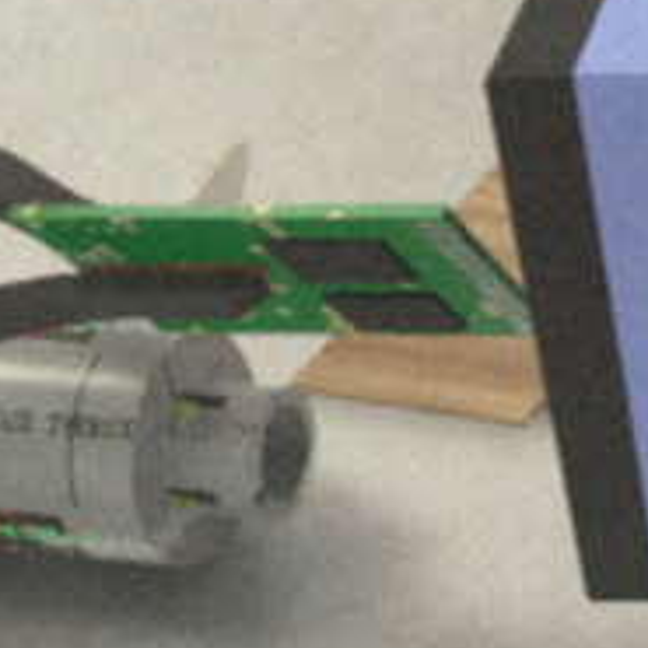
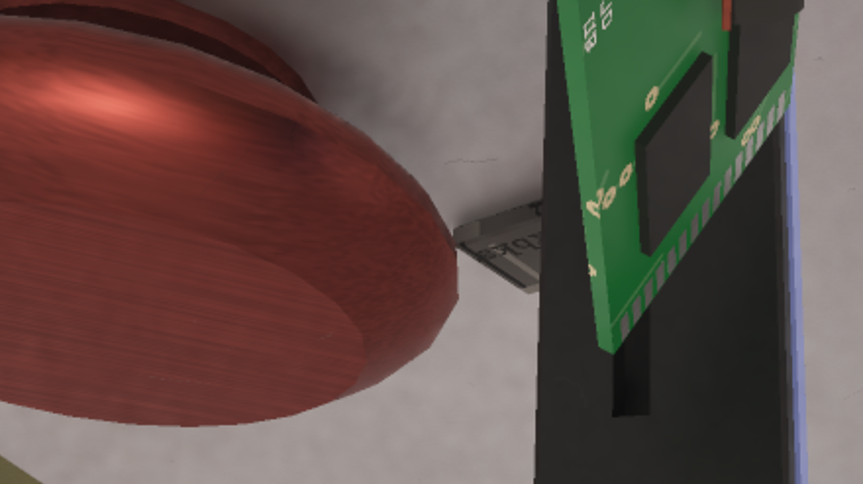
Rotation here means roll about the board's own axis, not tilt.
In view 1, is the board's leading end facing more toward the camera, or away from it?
toward
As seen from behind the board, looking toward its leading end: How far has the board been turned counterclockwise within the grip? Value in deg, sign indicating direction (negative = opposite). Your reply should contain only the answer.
-31
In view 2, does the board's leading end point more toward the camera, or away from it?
away
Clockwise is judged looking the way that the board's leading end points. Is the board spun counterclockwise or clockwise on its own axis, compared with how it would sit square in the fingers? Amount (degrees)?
31 degrees clockwise
